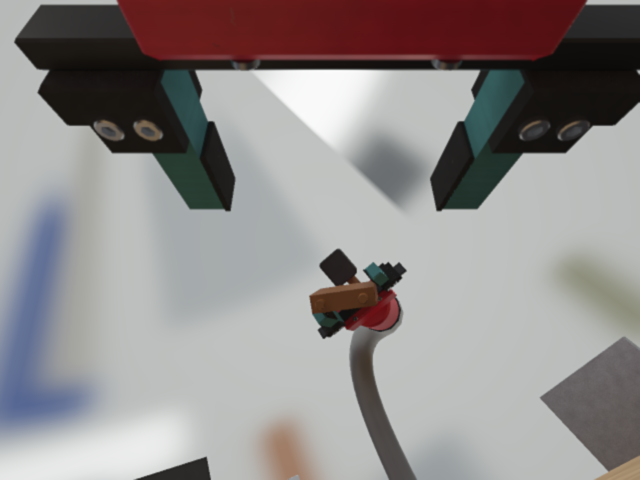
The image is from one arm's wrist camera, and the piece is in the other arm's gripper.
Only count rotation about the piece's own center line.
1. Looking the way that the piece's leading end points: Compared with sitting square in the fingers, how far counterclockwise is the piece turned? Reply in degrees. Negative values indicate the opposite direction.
30.9
